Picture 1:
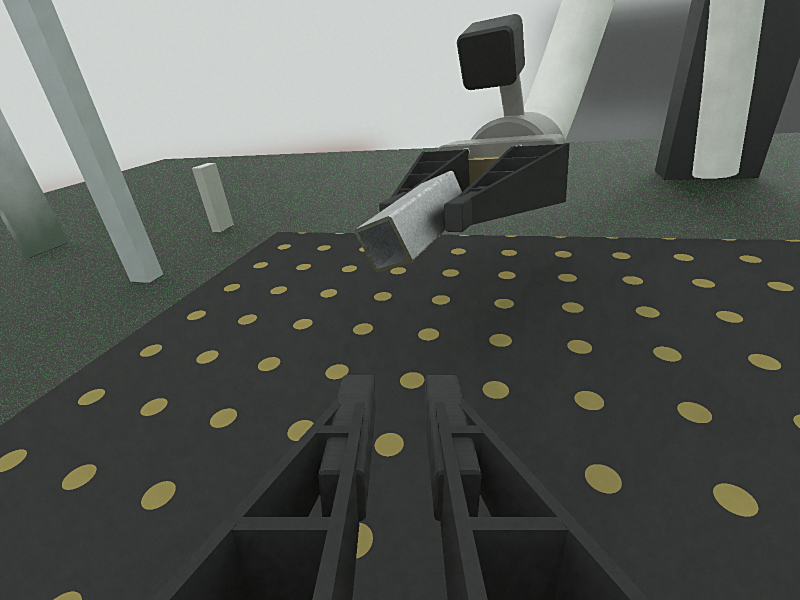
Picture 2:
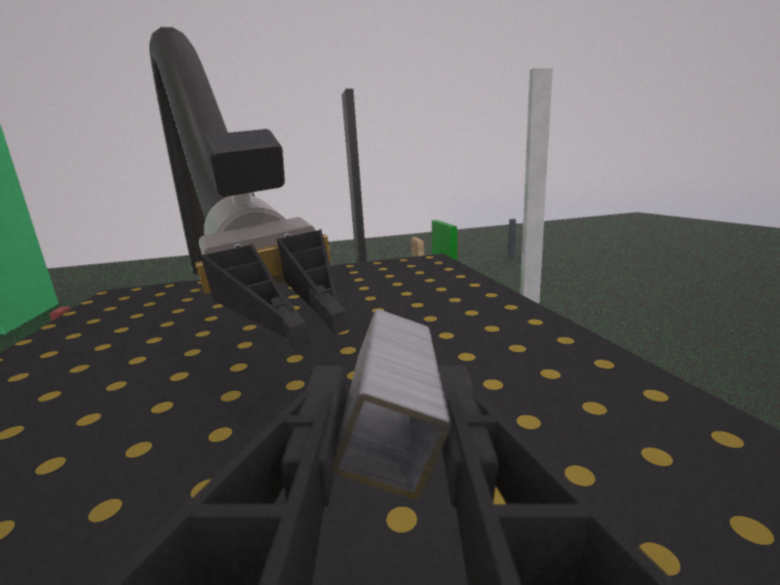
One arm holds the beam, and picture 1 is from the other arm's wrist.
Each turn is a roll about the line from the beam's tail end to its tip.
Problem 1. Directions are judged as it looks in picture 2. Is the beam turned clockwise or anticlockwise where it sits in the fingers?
Clockwise
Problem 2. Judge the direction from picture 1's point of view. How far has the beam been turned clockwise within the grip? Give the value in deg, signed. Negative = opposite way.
-20
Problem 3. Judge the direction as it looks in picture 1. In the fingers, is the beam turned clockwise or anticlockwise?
Anticlockwise
